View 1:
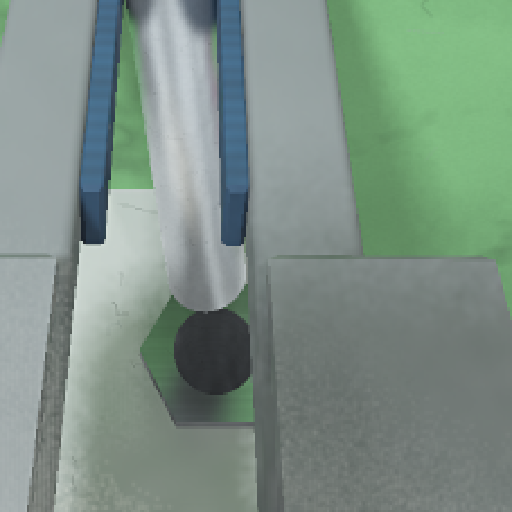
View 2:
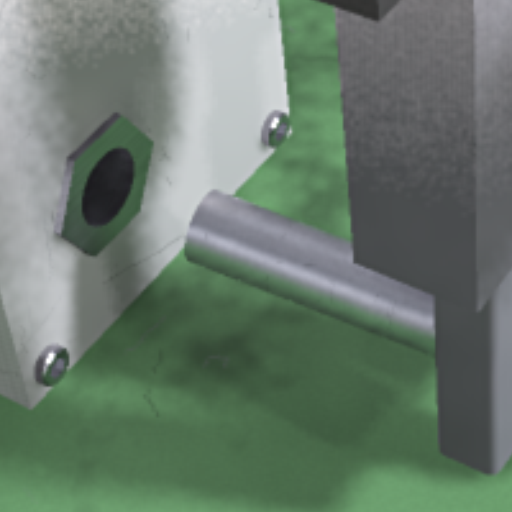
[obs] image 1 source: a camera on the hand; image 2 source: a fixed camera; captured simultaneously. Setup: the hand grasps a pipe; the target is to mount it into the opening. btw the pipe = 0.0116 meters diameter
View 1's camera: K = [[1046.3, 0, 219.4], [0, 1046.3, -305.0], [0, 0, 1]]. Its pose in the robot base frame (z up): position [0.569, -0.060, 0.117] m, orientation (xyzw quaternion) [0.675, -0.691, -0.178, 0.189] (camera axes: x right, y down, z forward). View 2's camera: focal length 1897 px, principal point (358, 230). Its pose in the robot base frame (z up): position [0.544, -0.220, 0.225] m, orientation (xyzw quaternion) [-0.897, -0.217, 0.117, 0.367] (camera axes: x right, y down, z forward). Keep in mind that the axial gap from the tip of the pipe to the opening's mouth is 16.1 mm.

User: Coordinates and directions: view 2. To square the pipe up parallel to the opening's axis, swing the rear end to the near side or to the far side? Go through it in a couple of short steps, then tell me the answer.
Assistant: If it were straight, the pipe would be seen about 62° from end-on
It's seen about 71° from end-on
Its rear end leans 71 - 62 = 9° to the far side, so its tip points to the near side
So: near side
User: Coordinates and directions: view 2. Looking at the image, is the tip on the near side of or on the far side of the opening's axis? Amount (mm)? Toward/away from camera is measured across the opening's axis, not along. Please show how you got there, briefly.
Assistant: View 2: tip at (202, 225), opening at (108, 187)
View 1: tip at (207, 275), opening at (215, 349)
Let g be the gap along the axis, d the offset away from view 2's camera, and s the offset downward in view 2
s ≈ -0.2 mm
In view 2 it looks 15.2 mm out along the axis: 0.85 g + 0.52 d = 15.2
In view 1 it looks -2.0 mm across the axis (right is positive): -0.69 d + 0.73 s = -2.0
Solving: g = 16.2 mm, d = 2.7 mm
So: 2.7 mm to the far side
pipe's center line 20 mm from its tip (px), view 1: (194, 176)
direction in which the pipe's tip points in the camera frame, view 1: [0.09, 0.91, 0.40]
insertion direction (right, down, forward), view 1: [-0.04, 0.86, 0.50]
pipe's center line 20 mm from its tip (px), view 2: (322, 271)
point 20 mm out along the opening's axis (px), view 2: (215, 232)
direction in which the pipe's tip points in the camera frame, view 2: [-0.91, -0.34, 0.25]
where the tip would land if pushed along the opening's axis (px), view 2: (117, 189)
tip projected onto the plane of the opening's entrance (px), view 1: (203, 335)
